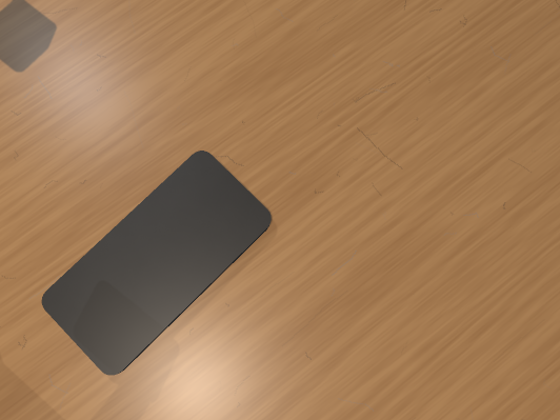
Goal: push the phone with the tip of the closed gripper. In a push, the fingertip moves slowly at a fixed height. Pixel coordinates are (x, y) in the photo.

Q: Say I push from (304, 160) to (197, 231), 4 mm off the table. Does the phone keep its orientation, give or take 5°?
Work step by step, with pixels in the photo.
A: In the photo, it goes mostly left.
The center of mass is at (159, 259).
The push's line passes through the center of mass.
Pushing left, through the center of mass, slides it with almost no turn.
Answer: Yes.
